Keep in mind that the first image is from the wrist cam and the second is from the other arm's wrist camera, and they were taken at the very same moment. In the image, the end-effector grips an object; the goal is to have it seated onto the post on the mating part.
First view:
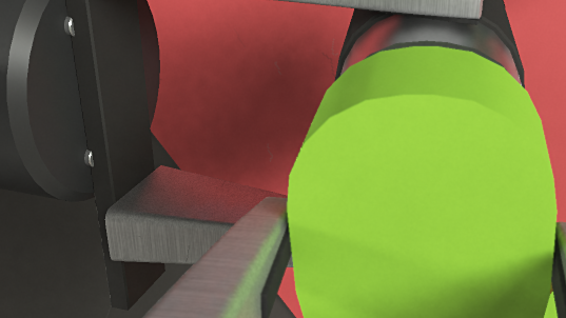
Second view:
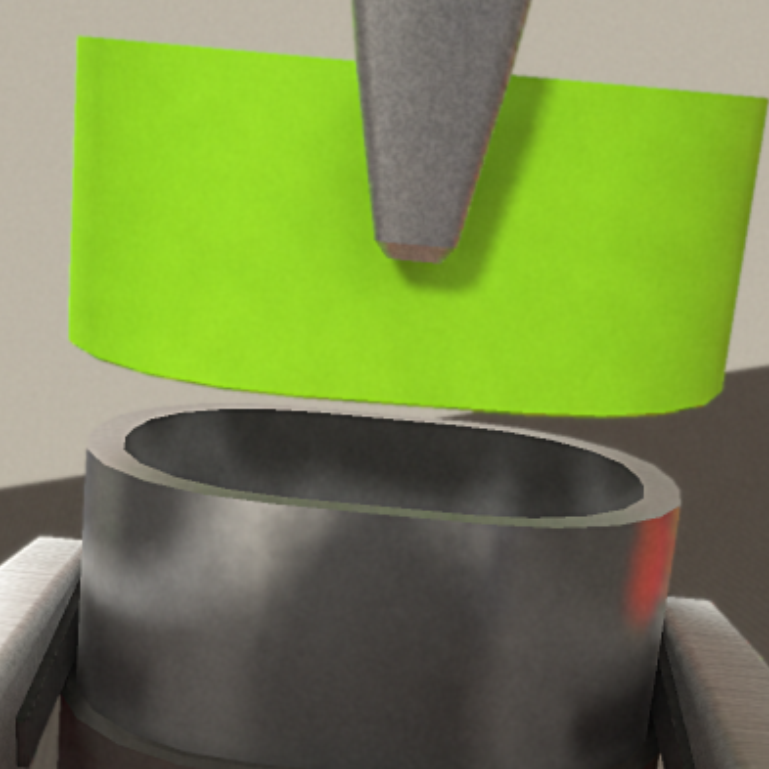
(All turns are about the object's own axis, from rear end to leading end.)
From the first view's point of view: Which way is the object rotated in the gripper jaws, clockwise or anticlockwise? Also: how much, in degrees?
5 degrees anticlockwise
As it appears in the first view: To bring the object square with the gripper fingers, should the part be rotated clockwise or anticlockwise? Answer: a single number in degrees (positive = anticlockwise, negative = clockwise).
-5
